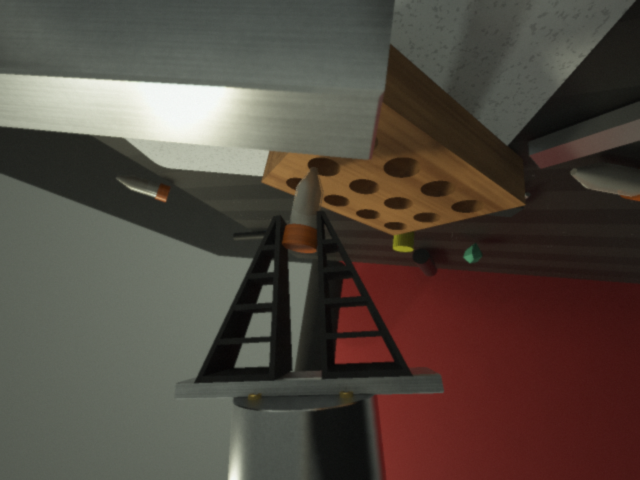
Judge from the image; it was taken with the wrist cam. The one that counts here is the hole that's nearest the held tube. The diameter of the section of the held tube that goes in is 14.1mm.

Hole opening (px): x=323, y=167
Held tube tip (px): x=314, y=168
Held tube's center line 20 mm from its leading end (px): x=307, y=203
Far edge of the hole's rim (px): x=322, y=175
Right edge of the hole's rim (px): x=340, y=170
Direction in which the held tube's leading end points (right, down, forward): [0.16, -0.95, 0.28]
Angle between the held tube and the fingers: 12.6°
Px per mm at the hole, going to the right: 1.9
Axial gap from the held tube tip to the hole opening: 1 mm
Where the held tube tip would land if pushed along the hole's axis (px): x=314, y=166
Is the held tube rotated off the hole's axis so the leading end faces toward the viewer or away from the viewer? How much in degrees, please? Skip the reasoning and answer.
0.0°
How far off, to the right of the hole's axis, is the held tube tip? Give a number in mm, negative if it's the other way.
-5
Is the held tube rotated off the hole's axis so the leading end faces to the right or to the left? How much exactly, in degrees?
Left, 0.1°
